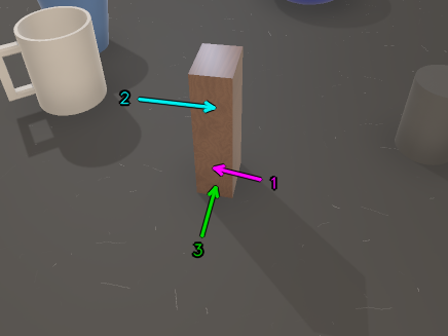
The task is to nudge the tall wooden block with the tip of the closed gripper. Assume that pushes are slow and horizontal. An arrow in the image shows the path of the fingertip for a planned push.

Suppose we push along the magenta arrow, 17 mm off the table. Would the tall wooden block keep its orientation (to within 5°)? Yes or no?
No
